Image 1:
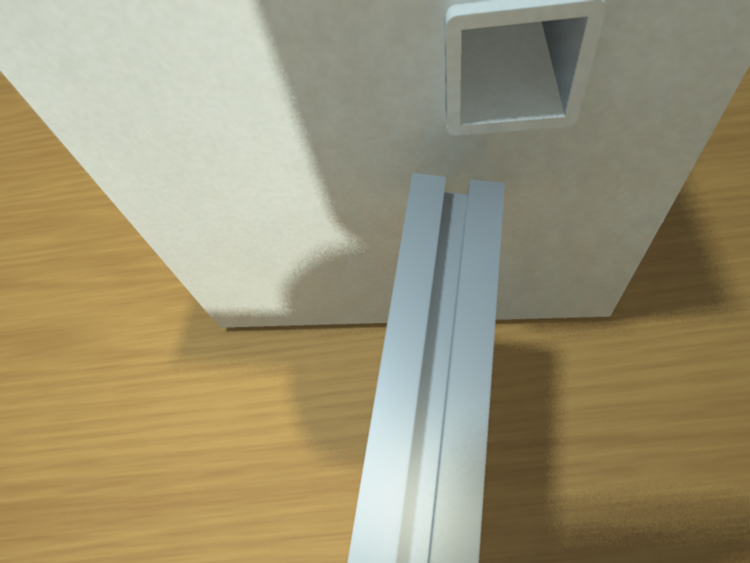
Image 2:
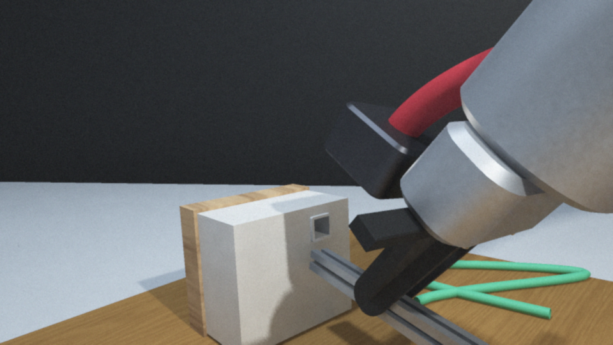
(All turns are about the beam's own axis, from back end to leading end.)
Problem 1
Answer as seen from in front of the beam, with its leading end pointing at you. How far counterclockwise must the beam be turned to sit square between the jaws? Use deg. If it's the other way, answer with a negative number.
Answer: 0
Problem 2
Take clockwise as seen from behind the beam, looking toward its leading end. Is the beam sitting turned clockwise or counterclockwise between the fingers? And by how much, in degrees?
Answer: 0 deg
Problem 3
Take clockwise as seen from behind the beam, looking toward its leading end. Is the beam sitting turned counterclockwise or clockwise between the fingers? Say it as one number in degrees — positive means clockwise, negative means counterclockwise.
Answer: 0
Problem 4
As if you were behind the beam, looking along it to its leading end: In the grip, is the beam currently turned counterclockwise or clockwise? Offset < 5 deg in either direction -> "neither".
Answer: neither
